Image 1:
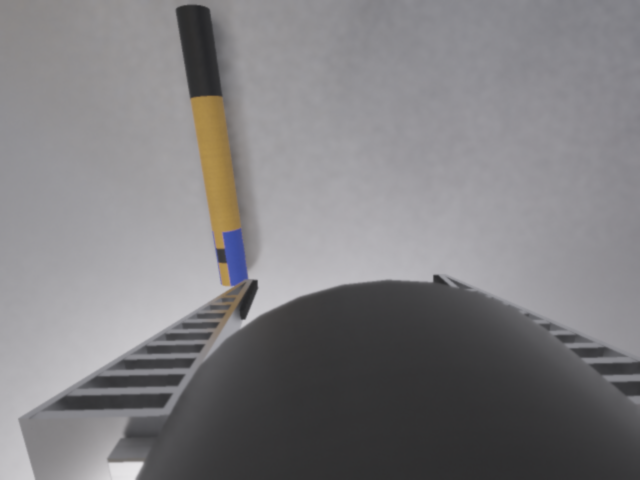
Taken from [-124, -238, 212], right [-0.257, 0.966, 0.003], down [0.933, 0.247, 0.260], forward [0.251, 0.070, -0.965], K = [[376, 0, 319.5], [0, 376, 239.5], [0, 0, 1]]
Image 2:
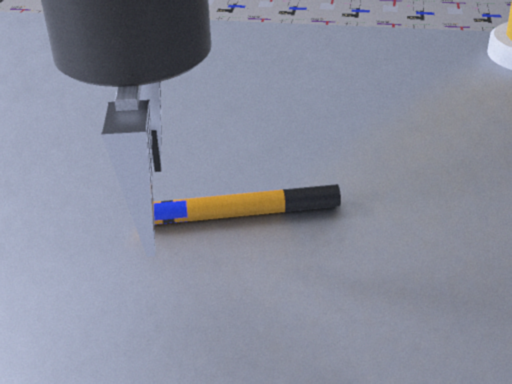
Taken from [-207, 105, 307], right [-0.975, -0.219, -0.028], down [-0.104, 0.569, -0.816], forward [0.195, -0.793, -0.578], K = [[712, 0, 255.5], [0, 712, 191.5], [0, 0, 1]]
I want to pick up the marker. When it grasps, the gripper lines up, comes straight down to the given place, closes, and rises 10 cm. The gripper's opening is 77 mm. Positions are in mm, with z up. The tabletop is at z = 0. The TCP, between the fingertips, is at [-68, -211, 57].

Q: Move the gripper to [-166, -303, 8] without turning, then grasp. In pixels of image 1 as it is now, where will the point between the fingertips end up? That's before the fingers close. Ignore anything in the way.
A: [209, 15]

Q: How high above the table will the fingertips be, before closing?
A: 8 mm

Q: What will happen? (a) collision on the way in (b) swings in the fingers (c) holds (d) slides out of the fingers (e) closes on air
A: c

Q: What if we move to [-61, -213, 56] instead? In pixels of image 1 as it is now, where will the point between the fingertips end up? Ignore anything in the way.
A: [335, 293]

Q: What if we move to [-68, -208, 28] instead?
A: [345, 261]
